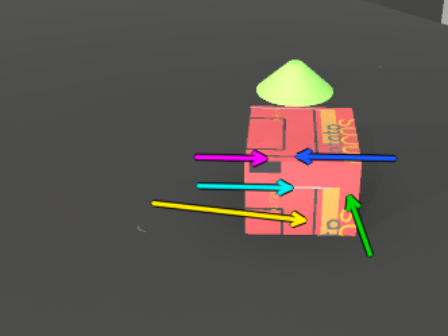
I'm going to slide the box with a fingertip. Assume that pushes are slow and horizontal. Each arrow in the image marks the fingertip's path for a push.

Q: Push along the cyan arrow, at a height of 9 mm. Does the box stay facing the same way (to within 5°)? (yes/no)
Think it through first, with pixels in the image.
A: The push goes from (198, 185) to (290, 187).
In the image, it goes mostly right.
The center of mass is at (300, 167). Projected to the push's height, it's at (300, 187).
The push's line passes through the center of mass.
Pushing right, through the center of mass, slides it with almost no turn.
Answer: yes
